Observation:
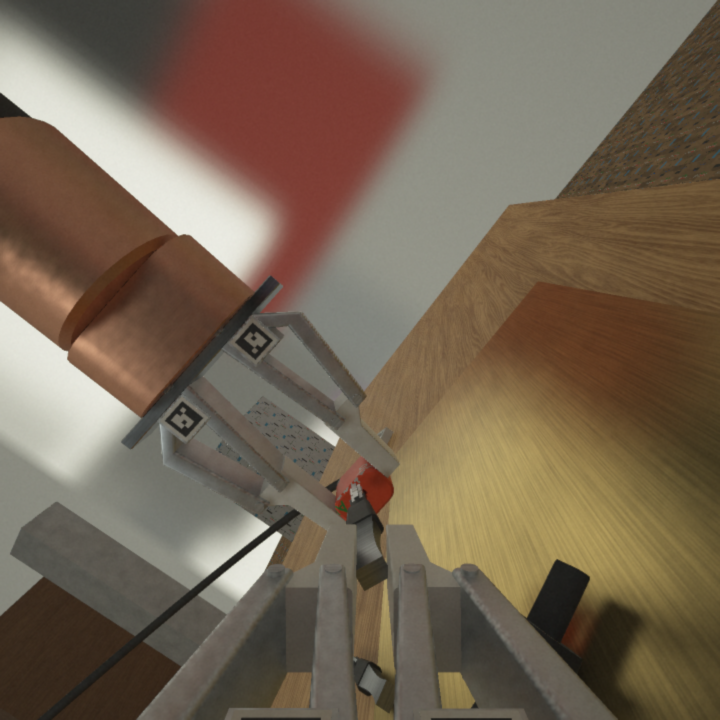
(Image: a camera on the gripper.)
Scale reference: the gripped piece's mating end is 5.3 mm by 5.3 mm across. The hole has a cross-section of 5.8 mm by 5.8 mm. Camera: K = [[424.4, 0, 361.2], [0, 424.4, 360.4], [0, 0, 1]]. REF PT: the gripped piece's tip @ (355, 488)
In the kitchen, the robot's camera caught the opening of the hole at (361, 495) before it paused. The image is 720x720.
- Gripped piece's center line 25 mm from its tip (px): (361, 514)
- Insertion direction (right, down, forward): [-0.03, -0.05, 1.00]
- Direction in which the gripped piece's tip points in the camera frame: [-0.10, -0.13, 0.99]
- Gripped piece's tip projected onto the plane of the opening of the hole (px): (355, 483)
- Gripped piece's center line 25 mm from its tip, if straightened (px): (356, 509)
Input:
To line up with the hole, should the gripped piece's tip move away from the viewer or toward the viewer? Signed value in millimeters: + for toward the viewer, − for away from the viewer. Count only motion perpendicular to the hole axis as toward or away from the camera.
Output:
-6
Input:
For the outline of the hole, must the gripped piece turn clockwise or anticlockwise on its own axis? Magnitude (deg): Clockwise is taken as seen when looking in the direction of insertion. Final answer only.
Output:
19.7 degrees anticlockwise
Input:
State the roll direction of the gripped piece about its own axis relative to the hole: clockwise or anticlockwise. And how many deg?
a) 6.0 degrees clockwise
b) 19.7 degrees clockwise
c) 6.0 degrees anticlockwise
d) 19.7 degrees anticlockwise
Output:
b
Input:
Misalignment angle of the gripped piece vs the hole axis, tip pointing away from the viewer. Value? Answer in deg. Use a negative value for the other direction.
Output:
-5.2
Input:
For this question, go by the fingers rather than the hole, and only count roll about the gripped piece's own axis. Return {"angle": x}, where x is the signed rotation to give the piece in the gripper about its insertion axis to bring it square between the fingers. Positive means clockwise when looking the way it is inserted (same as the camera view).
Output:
{"angle": 27.2}
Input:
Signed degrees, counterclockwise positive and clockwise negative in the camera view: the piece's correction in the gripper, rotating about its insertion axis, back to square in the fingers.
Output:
-27.2°
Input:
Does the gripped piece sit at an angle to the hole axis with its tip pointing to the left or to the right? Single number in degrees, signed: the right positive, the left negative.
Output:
-3.8
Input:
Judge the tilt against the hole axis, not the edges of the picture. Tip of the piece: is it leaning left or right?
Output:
Left.
